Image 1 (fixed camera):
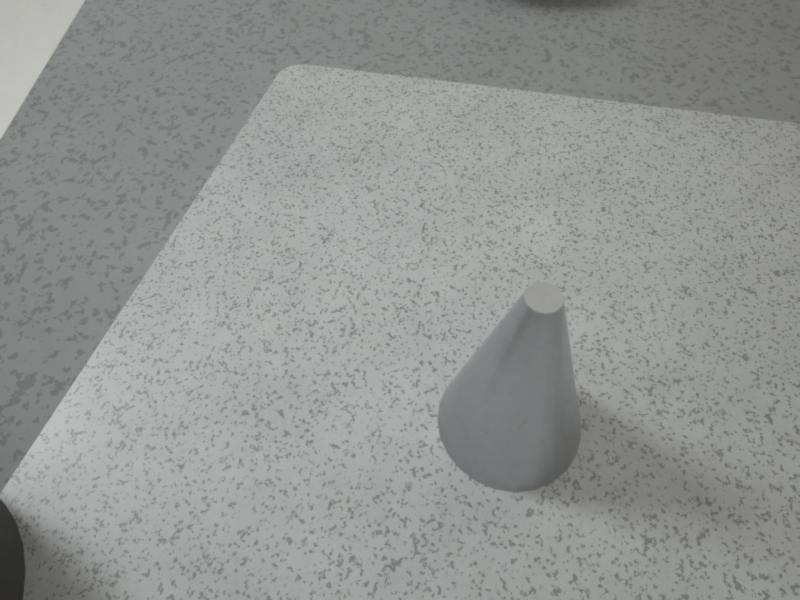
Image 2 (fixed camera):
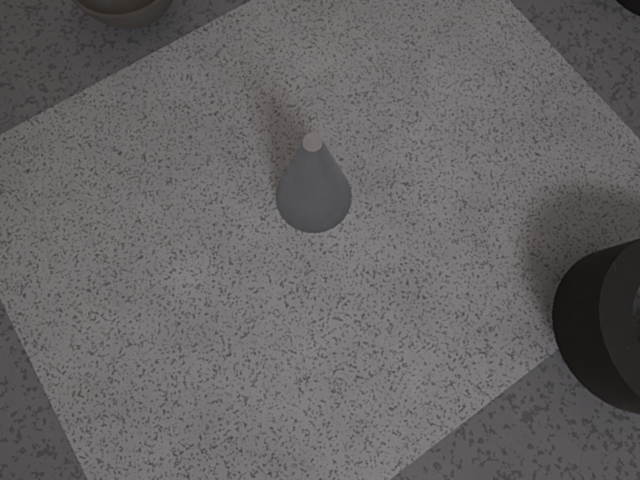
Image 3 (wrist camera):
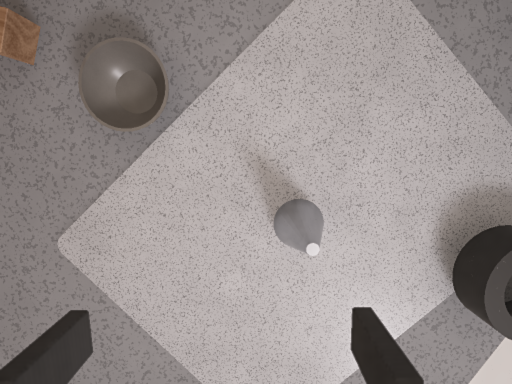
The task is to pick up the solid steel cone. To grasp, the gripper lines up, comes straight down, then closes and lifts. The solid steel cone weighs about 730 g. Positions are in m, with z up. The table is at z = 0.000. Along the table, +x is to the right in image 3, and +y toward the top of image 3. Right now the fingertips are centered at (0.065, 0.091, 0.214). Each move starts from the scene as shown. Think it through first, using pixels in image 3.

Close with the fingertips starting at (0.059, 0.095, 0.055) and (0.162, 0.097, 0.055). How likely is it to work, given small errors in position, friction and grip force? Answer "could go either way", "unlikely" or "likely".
Open fingertips: (236, 221) and (344, 219)
Their height above the table: 0.055 m
Way in: clear.
The fingers overlap it by 0.015 m from their tips.
They only catch its edge, so the first finger pushes it aside.
Answer: unlikely

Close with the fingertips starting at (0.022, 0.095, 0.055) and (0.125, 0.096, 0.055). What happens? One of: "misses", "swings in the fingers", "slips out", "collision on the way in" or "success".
Open fingertips: (197, 221) and (305, 219)
Their height above the table: 0.055 m
Way in: a finger hits the solid steel cone at (311, 235).
Answer: collision on the way in

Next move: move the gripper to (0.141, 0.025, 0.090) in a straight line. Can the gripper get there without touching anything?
Path of the gripper's tip: (220, 330) to (327, 310)
Height above the table: 0.214 m to 0.090 m
Nothing is in the way.
Answer: Yes.
